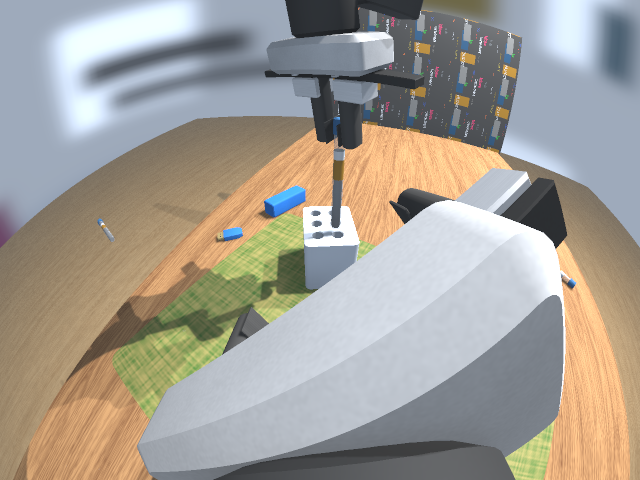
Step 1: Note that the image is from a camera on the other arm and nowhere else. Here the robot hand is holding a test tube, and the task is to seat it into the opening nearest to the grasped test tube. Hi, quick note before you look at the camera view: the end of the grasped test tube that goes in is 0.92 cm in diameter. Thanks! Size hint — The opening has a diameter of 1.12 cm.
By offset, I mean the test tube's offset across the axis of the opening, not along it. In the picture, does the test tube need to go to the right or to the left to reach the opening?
It needs to go to the right.
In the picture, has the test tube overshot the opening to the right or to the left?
It has overshot to the left.
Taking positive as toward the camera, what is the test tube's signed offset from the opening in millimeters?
-2.7 mm
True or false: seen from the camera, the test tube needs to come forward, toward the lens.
True
